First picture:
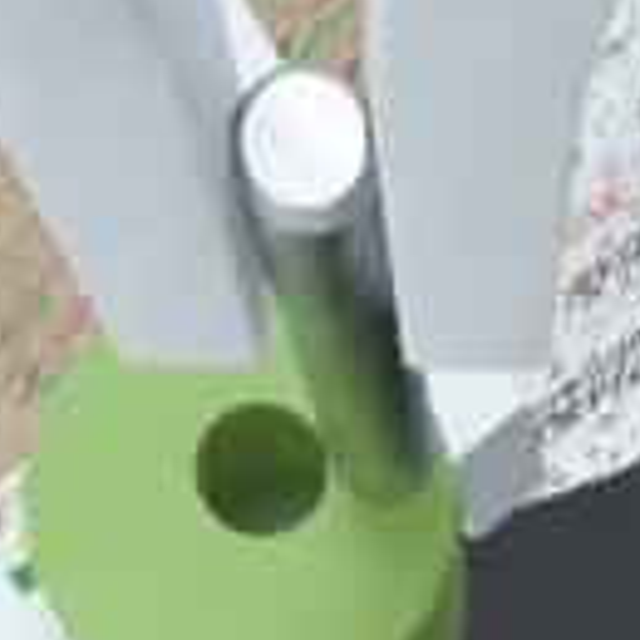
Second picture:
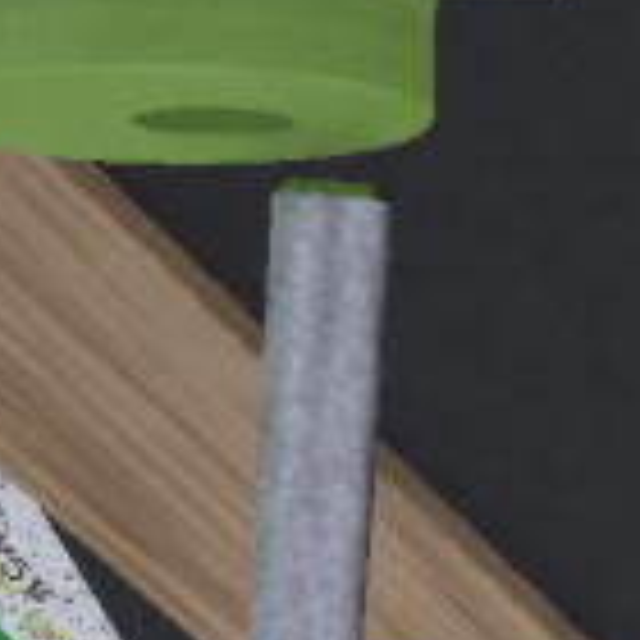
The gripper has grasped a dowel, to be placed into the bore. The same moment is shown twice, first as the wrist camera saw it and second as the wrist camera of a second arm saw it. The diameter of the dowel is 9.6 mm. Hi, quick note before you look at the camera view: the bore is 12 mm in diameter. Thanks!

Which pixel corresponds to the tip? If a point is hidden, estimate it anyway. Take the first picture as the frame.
[384, 453]
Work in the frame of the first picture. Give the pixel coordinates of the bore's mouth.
[261, 469]
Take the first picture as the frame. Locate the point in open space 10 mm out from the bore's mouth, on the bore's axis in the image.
[244, 418]
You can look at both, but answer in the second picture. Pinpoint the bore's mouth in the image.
[213, 122]
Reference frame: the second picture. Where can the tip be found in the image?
[335, 184]
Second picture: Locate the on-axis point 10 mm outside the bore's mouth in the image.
[216, 266]
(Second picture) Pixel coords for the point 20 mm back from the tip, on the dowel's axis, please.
[317, 448]
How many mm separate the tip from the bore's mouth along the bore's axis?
3.3 mm
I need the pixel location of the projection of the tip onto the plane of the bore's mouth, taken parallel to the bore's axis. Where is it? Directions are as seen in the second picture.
[335, 138]
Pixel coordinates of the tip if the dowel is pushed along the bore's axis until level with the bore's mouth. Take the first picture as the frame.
[387, 470]
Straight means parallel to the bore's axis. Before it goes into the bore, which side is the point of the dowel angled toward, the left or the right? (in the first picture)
It's angled toward the right.
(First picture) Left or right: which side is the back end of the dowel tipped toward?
Left
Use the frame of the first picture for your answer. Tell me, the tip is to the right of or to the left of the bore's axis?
Right
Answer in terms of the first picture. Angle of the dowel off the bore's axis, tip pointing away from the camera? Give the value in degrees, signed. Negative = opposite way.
+6
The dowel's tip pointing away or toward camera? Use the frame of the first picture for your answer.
away
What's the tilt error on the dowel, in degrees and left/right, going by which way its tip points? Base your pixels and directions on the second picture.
4° right
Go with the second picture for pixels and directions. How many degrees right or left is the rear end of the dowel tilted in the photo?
4° left.
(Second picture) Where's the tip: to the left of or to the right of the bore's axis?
Right
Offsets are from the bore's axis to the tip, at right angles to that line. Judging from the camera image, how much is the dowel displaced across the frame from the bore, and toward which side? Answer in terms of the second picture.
9.1 mm toward the right
